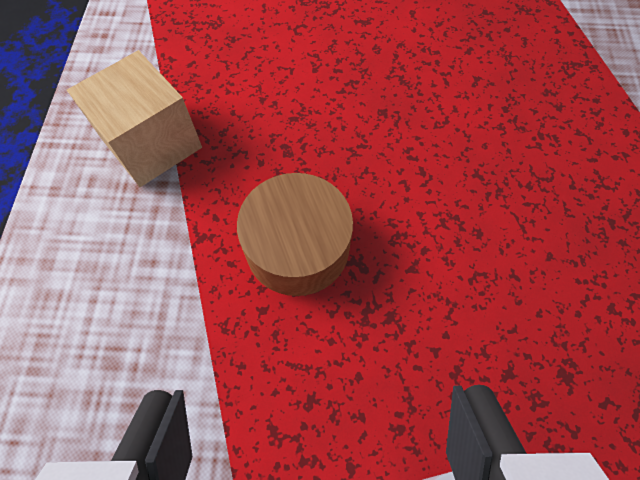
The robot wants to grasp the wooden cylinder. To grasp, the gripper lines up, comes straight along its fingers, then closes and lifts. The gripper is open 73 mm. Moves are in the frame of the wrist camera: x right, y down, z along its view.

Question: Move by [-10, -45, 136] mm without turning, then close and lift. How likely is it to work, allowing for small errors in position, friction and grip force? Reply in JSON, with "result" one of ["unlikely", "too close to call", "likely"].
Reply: {"result": "too close to call"}
